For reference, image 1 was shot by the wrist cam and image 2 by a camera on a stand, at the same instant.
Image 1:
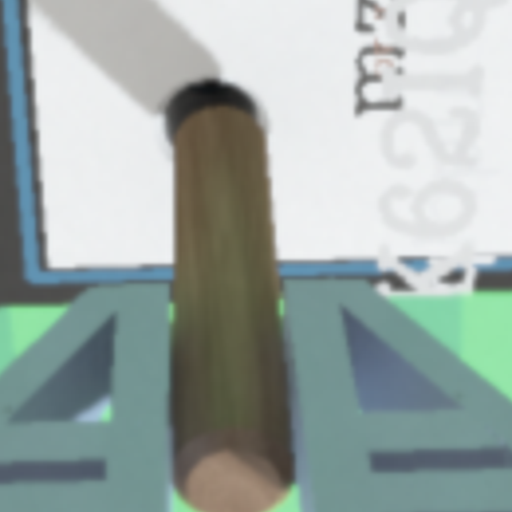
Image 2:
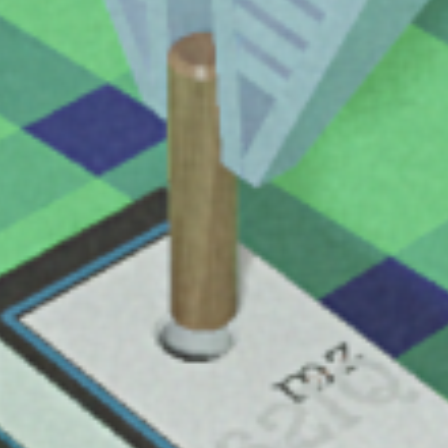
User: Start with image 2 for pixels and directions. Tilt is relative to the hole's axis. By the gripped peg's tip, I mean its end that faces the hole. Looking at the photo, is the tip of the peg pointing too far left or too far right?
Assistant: It's pointing too far right.
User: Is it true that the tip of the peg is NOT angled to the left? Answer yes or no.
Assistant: yes
